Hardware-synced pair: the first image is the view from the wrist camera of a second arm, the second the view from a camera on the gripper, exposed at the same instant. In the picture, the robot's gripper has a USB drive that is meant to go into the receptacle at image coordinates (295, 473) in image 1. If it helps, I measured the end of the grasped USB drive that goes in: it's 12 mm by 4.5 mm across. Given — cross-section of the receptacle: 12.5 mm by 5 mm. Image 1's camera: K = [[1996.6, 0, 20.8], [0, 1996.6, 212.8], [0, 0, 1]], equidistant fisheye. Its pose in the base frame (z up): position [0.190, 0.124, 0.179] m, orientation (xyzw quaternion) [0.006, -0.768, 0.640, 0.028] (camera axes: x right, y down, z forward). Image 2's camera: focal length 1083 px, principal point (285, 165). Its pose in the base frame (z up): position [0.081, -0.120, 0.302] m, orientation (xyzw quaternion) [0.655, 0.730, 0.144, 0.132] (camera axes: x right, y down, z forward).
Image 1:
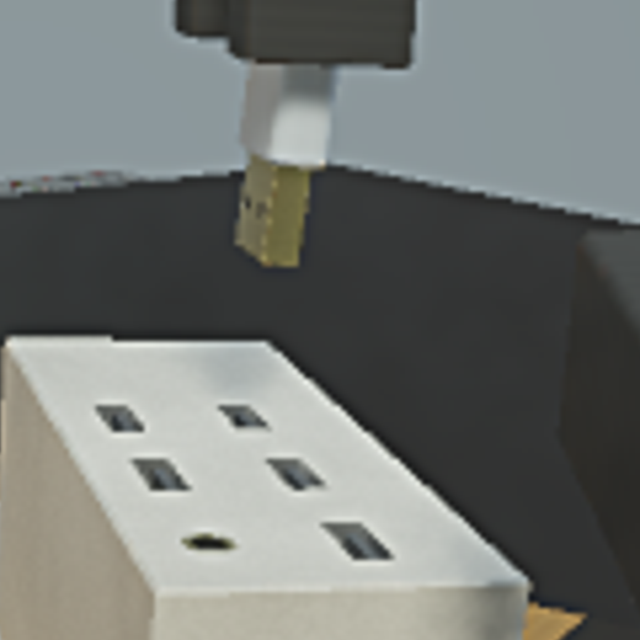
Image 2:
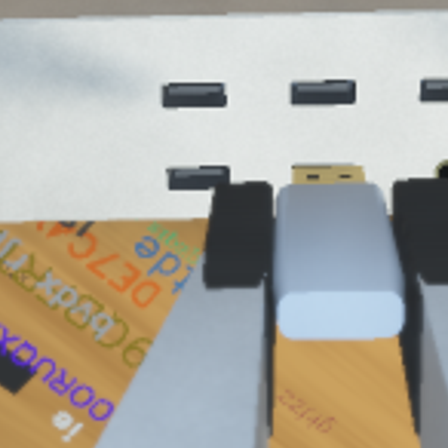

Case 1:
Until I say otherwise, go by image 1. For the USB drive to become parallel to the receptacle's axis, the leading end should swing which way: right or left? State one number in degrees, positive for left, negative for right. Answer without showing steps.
-4
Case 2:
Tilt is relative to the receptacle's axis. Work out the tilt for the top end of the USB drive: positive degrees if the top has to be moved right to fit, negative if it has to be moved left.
-4°
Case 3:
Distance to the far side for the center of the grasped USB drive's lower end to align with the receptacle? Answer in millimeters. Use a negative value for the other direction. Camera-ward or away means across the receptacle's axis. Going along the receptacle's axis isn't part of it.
+1.8
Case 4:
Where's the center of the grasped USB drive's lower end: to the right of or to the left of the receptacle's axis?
Left
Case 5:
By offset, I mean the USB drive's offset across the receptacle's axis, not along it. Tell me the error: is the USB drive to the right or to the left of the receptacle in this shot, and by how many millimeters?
To the left, 5.7 millimeters
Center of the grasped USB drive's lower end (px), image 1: (265, 255)
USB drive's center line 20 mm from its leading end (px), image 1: (289, 89)
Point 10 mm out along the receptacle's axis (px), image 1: (302, 395)
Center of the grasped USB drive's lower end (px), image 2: (327, 178)
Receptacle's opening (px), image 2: (322, 93)
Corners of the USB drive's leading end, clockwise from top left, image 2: (292, 166), (363, 165), (363, 190), (292, 191)
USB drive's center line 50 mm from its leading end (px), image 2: (339, 308)
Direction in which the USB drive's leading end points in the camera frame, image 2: [0.01, -0.31, 0.95]
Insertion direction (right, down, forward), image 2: [0.00, -0.38, 0.92]
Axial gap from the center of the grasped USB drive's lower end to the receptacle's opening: 27.3 mm
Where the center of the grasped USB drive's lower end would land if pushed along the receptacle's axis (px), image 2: (323, 122)
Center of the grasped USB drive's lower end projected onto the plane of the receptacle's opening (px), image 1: (248, 474)
